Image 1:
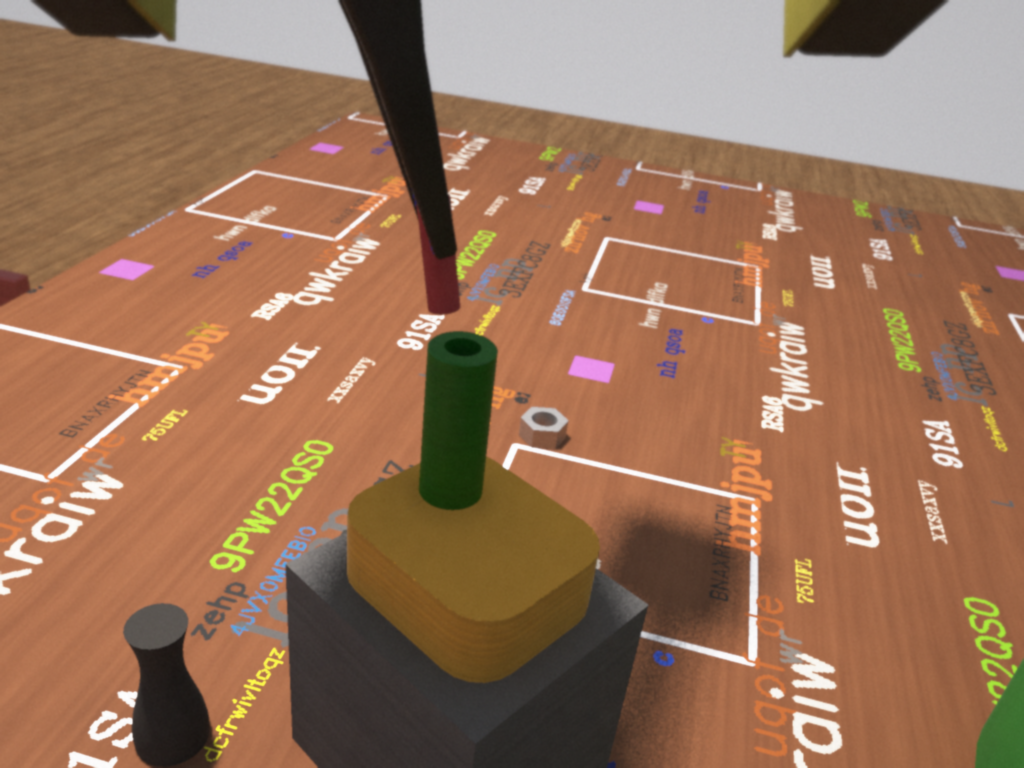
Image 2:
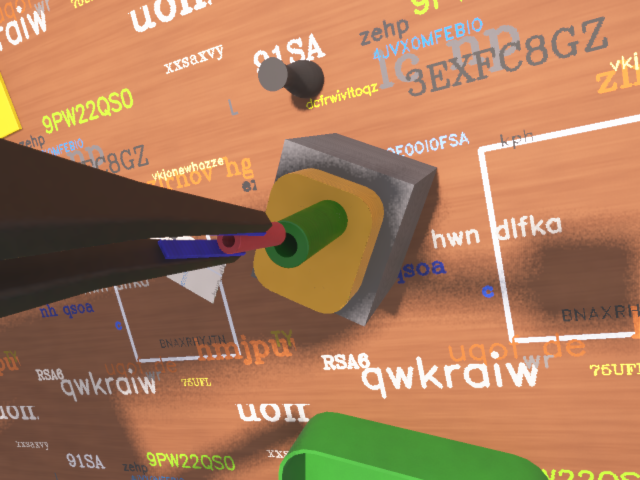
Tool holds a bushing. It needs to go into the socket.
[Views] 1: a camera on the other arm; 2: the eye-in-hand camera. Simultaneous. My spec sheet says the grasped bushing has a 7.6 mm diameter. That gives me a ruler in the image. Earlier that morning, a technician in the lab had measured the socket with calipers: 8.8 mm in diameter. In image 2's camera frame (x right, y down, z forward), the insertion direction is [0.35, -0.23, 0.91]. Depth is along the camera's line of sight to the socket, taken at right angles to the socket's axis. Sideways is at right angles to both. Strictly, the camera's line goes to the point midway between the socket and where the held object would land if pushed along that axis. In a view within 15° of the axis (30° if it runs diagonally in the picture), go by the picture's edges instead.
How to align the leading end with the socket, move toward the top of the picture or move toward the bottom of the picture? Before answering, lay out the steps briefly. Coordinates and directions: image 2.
Leading end at (274, 233), socket at (285, 245)
Gap along the axis ≈ 8.2 mm
Pushed straight in, it lands at (285, 228)
Its miss has a component of 14.7 px toward the top of the picture
Scale that way ≈ 3.01 px/mm
Offset = 14.7 / 3.01 = 4.9 mm
Answer: Down
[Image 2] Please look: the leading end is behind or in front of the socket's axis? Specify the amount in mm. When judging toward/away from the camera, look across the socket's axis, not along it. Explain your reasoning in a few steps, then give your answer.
Image 2: leading end at (274, 233), socket at (285, 245)
Image 1: leading end at (444, 308), socket at (462, 347)
Let g be the gap along the axis, d the offset away from image 2's camera, and s the offset downward in image 2
s ≈ -4.9 mm
In image 2 it looks 1.0 mm out along the axis: 0.49 g + 0.87 d + 0.03 s = 1.0
In image 1 it looks 8.6 mm out along the axis: 0.87 g - 0.48 d + 0.03 s = 8.6
Solving: g = 8.2 mm, d = -3.3 mm
Answer: In front, 3.3 mm
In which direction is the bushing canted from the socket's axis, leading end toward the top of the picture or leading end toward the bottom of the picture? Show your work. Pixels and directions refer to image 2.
Leading end at (274, 233)
20 mm back along its center line: (241, 238)
If it were straight, that would be at (243, 249)
The difference has a component of 11.1 px toward the top of the picture
At about 3.59 px/mm, that's 11.1 / 3.59 = 3.1 mm
Its tail end leans asin(3.1 / 20) = 9° that way, so its leading end points toward the bottom of the picture
Answer: Down
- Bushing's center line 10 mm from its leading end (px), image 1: (440, 267)
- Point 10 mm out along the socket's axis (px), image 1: (466, 308)
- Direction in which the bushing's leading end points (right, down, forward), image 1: [0.05, 0.88, 0.48]
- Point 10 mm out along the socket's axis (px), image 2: (272, 252)
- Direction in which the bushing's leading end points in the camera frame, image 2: [0.38, -0.07, 0.92]
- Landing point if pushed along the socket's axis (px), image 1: (442, 339)
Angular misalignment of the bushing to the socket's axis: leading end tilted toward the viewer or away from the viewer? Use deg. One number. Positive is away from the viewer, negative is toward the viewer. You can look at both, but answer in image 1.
-3
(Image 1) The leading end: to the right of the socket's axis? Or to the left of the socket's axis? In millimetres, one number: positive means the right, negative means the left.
-5.0
